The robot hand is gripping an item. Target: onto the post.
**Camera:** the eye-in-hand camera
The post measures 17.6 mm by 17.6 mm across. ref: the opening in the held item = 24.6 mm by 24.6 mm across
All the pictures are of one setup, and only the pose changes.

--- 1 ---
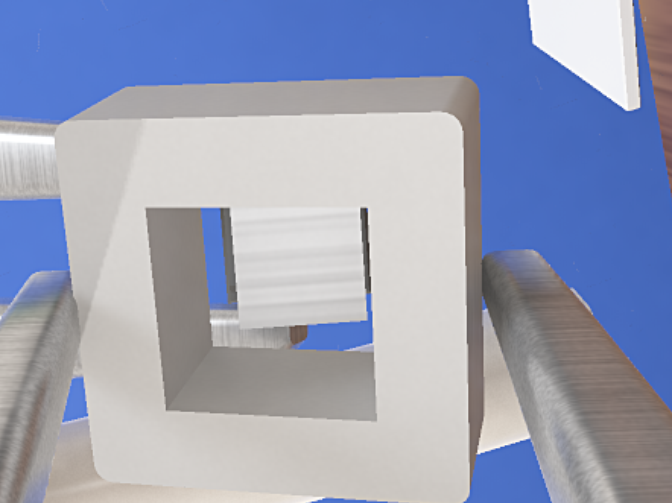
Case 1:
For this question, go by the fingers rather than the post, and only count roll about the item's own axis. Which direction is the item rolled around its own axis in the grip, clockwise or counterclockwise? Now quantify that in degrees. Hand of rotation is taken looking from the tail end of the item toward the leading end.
1° counterclockwise

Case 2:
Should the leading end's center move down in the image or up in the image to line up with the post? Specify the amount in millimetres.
3 mm down

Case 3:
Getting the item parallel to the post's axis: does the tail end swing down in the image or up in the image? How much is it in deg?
11° up
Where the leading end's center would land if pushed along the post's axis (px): (297, 241)

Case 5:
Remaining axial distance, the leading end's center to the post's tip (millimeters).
Hard to tell from nearly end-on: probably 11 to 29 mm. A side view would settle it.

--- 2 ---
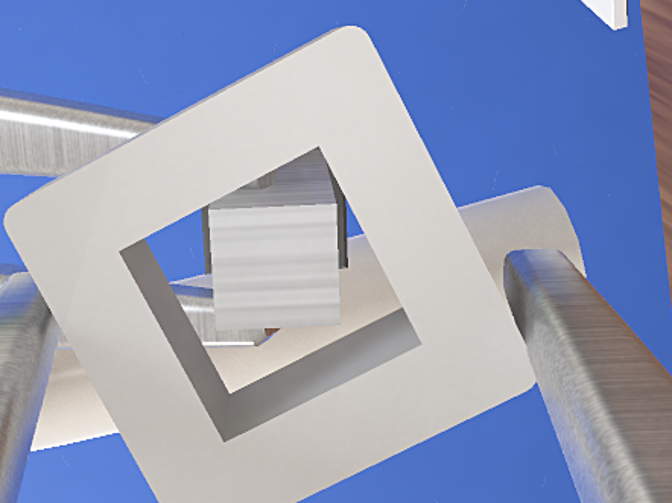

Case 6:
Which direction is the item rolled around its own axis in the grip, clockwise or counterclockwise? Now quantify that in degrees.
25° counterclockwise

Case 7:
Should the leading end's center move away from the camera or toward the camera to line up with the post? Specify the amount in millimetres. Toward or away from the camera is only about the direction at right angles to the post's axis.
5 mm away

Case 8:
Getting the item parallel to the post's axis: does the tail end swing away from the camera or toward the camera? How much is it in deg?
6° away
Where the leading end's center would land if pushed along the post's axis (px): (269, 231)
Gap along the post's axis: 17 mm

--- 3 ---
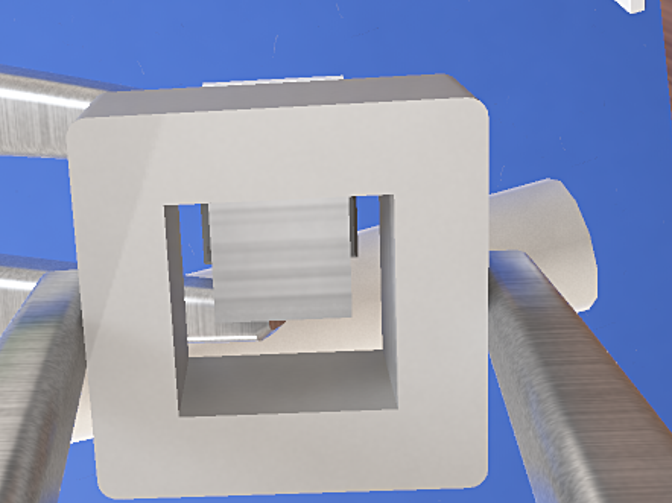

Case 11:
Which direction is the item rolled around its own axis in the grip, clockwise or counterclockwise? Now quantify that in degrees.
0°

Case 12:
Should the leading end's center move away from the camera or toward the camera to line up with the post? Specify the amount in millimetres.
0 mm

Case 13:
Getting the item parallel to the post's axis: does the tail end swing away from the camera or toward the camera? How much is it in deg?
0°
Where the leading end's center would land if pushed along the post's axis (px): (280, 254)
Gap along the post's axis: 3 mm

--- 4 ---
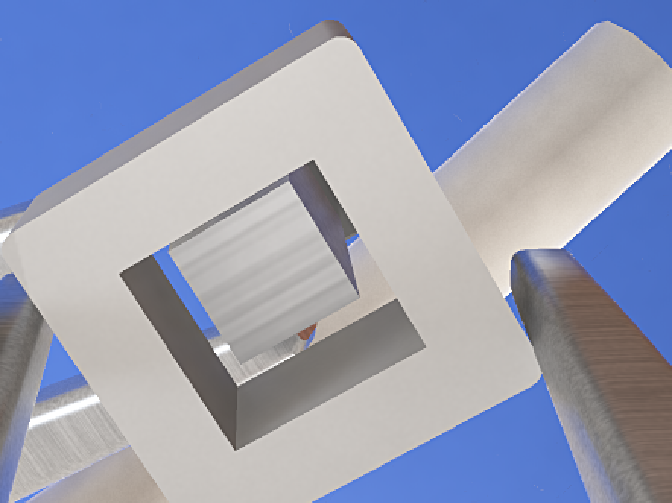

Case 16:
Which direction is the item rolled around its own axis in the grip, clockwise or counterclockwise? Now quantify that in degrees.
28° counterclockwise

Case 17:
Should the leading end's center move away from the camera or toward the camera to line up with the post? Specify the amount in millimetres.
2 mm away

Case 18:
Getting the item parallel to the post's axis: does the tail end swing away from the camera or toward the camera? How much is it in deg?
0°
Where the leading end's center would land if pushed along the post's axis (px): (270, 259)
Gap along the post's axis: 1 mm
